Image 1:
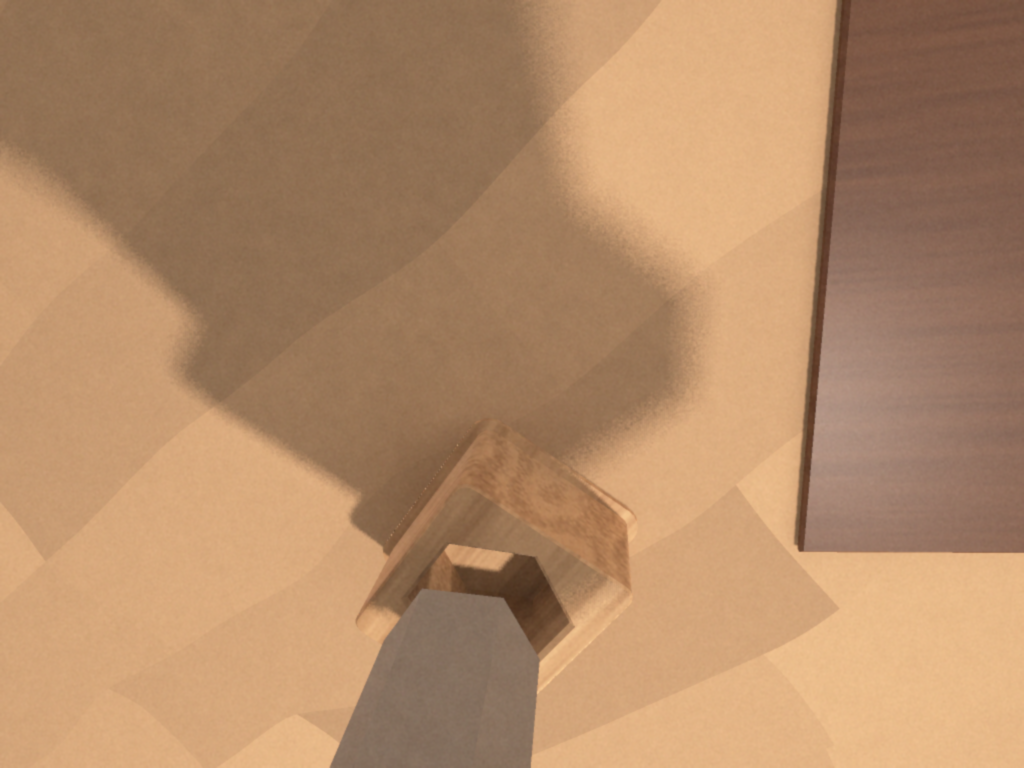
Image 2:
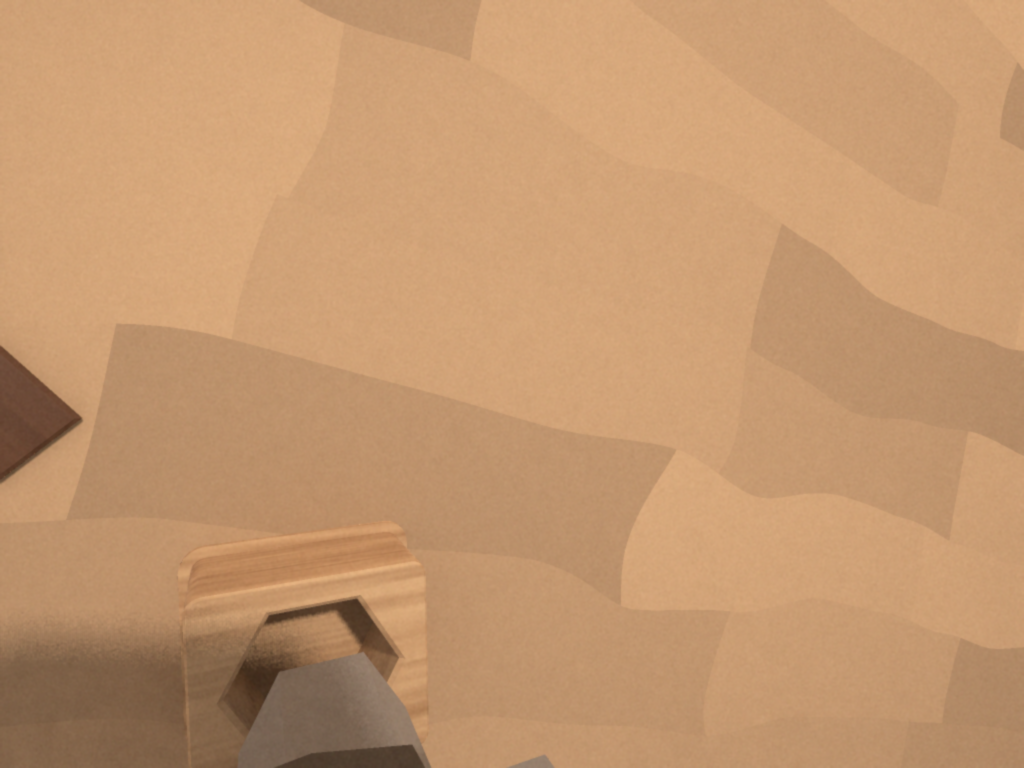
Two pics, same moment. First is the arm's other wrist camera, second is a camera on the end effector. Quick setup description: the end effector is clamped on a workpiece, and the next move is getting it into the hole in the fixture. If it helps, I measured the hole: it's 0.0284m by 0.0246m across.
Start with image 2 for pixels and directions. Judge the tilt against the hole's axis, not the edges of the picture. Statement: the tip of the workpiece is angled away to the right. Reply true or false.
true
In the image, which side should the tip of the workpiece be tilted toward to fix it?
Left
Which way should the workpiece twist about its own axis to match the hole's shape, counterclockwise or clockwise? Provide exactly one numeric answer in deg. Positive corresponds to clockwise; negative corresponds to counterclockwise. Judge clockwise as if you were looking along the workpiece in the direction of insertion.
1
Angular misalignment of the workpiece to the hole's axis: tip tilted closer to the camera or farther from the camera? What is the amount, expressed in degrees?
1° farther
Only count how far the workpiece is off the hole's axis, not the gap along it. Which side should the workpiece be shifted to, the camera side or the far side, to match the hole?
The camera side, 2.6 mm.
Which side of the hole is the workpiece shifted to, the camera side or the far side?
The far side, 2.6 mm.
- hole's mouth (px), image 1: (486, 612)
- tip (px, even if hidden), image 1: (462, 645)
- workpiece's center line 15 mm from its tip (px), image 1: (440, 729)
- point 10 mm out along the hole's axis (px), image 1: (474, 658)
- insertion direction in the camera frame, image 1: [0.14, -0.35, 0.93]
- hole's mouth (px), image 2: (317, 679)
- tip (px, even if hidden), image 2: (325, 725)
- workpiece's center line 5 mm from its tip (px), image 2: (329, 744)
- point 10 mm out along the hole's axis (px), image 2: (326, 712)
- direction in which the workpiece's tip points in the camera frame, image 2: [-0.40, -0.03, 0.92]
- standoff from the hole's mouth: 9.0 mm
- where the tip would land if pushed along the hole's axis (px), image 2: (317, 695)
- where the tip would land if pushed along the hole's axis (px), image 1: (473, 604)
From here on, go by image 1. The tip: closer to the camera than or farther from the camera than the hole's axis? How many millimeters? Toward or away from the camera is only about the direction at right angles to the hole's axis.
0.9 mm closer
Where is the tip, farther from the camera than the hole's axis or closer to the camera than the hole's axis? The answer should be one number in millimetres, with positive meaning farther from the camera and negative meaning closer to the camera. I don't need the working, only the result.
-0.9
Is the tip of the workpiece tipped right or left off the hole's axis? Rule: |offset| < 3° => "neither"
neither
